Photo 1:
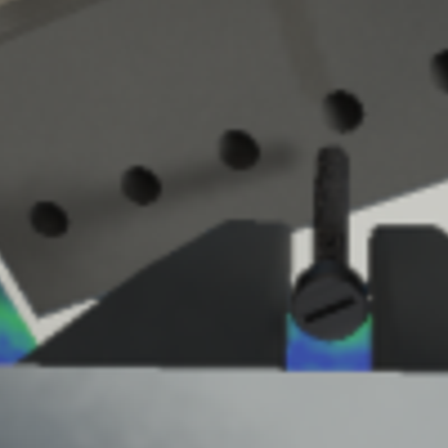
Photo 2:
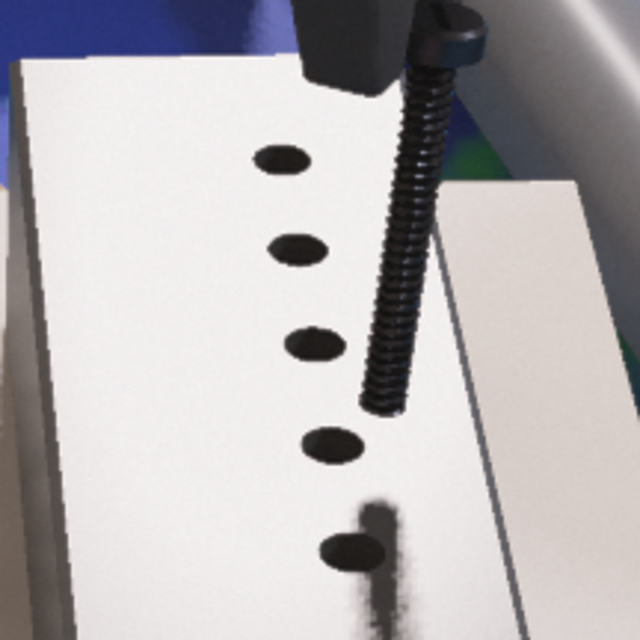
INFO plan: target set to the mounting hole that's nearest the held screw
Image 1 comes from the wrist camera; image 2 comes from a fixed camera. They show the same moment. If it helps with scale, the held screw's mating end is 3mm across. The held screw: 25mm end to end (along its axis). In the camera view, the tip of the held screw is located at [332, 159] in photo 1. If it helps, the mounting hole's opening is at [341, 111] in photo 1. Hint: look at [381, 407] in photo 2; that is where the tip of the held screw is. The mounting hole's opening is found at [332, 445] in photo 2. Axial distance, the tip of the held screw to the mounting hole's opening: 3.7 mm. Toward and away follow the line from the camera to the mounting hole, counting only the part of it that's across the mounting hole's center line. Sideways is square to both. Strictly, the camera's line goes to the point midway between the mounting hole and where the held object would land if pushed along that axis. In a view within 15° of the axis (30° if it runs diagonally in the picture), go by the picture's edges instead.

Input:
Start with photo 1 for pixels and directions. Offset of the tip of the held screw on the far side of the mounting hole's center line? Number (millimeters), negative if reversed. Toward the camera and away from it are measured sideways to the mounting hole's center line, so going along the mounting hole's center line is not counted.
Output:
2.7
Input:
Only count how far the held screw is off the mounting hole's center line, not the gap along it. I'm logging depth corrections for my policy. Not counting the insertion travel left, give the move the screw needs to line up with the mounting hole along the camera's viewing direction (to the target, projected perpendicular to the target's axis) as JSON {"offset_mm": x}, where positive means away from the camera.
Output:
{"offset_mm": -2.7}
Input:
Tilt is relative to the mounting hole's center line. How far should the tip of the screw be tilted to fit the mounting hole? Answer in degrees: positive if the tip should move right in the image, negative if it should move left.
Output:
+10.2°
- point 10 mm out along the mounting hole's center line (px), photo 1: [318, 156]
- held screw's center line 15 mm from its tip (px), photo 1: [330, 240]
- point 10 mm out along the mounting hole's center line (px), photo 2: [341, 310]
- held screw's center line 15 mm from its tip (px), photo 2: [415, 180]
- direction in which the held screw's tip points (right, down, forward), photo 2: [-0.10, 0.90, 0.42]
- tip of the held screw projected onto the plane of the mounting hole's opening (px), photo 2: [378, 457]
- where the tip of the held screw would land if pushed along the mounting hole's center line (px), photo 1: [340, 143]
